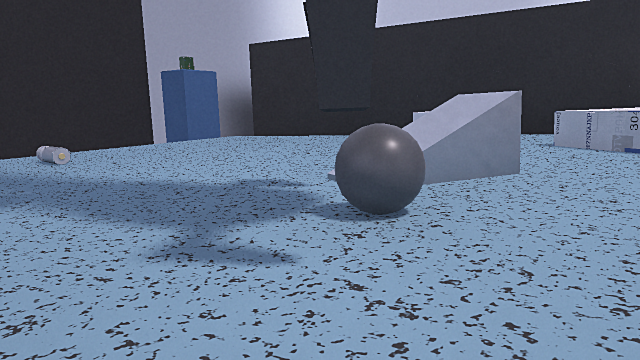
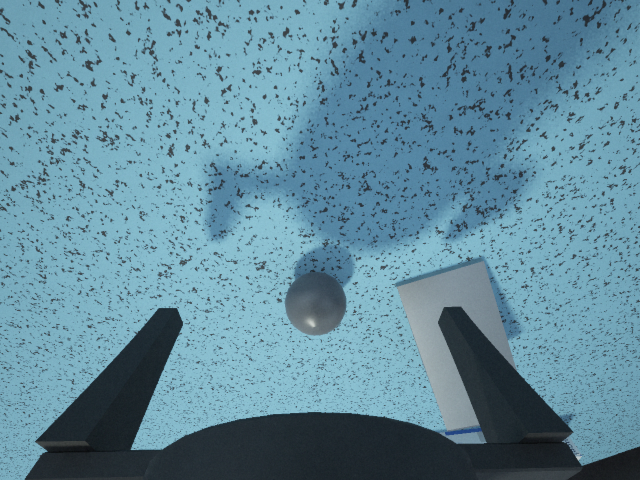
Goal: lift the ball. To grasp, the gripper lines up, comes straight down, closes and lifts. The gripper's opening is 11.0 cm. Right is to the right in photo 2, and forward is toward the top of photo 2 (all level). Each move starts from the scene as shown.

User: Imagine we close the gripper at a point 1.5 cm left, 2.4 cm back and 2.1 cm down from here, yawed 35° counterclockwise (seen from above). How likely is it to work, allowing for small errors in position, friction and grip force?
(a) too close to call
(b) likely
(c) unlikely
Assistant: b

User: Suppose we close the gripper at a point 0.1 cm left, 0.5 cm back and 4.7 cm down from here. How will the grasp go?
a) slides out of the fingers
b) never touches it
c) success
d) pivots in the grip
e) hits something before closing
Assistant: e

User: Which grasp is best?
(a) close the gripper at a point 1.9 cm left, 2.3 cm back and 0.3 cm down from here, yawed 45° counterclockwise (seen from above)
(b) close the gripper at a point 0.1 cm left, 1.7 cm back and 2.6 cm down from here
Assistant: (b)

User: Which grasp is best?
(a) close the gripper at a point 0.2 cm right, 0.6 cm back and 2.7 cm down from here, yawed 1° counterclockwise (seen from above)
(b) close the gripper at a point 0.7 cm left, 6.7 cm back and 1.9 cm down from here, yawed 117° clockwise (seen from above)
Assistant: (a)

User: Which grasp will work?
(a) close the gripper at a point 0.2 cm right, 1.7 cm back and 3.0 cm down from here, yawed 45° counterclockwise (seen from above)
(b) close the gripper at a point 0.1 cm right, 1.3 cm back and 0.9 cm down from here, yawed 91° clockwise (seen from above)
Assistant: (a)

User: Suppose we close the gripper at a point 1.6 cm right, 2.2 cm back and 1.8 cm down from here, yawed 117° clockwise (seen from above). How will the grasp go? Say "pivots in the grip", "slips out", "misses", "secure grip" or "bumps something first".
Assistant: slips out

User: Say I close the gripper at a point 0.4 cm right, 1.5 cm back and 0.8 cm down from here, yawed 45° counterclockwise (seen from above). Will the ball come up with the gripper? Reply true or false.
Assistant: false

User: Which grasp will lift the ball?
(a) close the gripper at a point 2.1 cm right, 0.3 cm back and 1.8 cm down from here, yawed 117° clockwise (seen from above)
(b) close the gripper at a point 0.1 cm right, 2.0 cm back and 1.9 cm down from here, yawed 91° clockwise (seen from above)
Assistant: (b)
